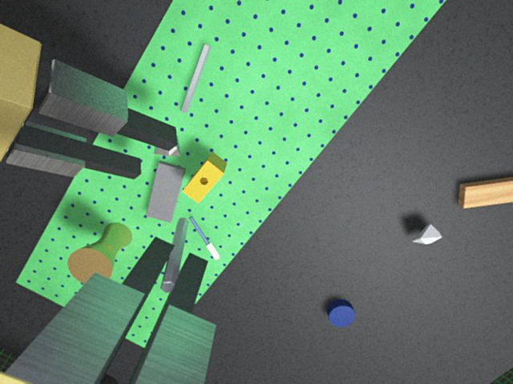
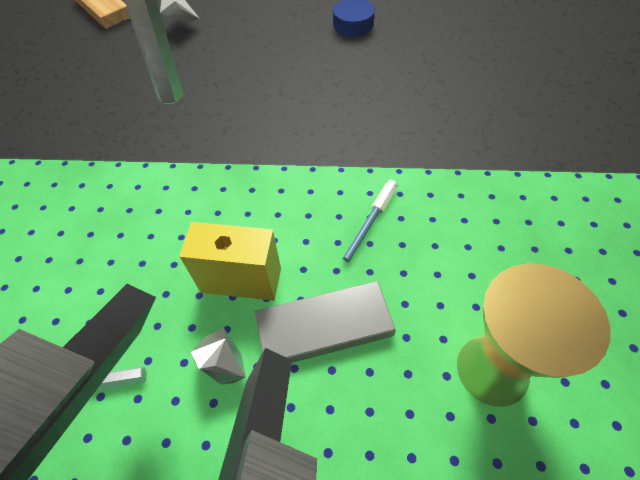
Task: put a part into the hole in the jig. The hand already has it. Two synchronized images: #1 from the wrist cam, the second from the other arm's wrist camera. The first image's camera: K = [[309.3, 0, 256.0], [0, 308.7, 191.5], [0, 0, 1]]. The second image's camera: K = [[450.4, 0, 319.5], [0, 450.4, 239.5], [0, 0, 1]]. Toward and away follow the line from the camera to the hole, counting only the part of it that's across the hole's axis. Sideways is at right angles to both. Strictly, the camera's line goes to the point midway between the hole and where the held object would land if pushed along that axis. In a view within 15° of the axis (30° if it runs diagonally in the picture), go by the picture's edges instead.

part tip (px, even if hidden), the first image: (183, 221)
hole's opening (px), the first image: (203, 181)
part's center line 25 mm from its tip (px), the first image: (178, 241)
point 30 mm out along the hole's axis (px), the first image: (198, 191)
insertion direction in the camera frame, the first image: [0.00, -0.35, 0.94]
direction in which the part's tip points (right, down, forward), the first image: [-0.10, -0.42, 0.90]
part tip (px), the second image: (170, 97)
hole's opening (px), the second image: (223, 242)
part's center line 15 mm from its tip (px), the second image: (157, 53)
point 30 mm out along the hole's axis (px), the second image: (208, 205)
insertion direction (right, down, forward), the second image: [0.03, 0.54, 0.84]
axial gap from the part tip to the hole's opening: 87.8 mm
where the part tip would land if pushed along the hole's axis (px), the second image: (227, 243)
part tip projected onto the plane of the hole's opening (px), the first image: (202, 182)
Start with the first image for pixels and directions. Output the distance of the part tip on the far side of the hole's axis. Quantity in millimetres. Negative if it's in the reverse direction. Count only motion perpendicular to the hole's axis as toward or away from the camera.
+2.0
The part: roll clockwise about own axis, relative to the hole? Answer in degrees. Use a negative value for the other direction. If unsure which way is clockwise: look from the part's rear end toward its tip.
-12
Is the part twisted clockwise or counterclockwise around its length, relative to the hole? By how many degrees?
12 deg counterclockwise
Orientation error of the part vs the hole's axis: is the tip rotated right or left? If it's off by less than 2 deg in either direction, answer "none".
left
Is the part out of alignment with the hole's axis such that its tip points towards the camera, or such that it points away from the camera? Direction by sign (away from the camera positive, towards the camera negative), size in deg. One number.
-1
